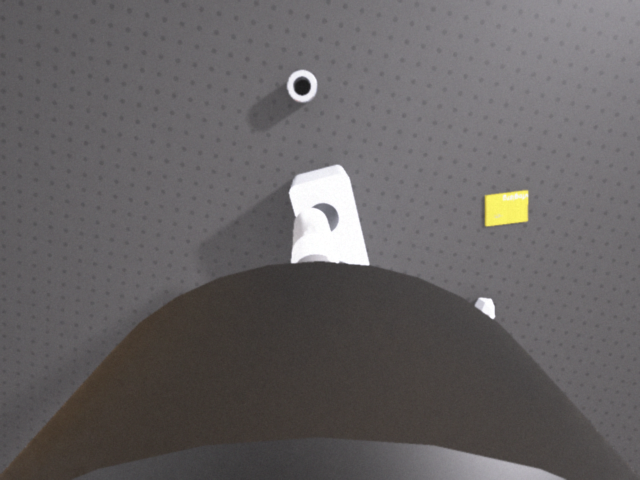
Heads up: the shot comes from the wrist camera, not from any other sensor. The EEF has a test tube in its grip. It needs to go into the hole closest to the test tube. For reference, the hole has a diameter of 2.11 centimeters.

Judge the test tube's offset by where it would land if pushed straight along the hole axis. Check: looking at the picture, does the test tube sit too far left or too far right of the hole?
Too far left
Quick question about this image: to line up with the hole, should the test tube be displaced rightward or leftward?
It should be displaced rightward.
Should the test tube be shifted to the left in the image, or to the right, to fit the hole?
It should be shifted to the right.
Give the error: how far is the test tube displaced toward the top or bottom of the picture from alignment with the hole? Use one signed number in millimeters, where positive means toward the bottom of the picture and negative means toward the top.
-2 mm
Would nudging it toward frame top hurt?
Yes
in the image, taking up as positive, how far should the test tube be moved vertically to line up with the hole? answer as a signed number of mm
-2 mm
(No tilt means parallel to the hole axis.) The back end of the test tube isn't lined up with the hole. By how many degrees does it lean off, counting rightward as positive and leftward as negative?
+2°
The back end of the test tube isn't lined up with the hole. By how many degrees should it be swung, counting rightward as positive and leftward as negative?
-2°
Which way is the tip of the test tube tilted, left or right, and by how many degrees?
Left, 2 degrees
